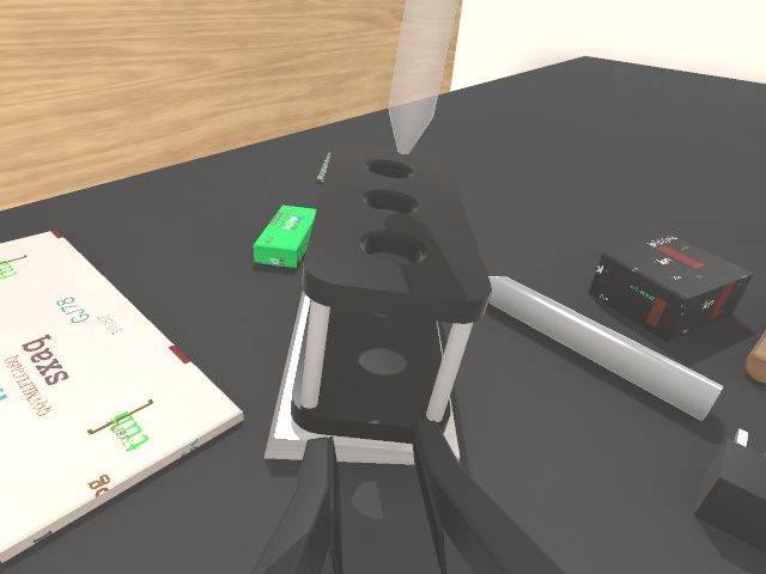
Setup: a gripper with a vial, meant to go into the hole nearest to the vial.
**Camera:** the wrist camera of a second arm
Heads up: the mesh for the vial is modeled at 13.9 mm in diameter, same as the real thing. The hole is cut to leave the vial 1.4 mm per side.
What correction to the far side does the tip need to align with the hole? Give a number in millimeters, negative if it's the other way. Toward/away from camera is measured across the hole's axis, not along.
-2
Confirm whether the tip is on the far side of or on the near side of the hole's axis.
Far side
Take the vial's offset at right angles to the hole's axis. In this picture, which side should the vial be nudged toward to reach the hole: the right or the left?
It should be nudged toward the left.
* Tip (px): (403, 152)
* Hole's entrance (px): (391, 201)
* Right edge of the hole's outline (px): (415, 205)
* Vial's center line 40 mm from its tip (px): (430, 9)
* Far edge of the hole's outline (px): (392, 191)
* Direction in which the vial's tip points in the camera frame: [-0.16, 0.85, 0.50]
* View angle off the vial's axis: 75°
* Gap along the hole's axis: 16 mm
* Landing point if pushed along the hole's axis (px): (394, 199)
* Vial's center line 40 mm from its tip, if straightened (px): (430, 9)
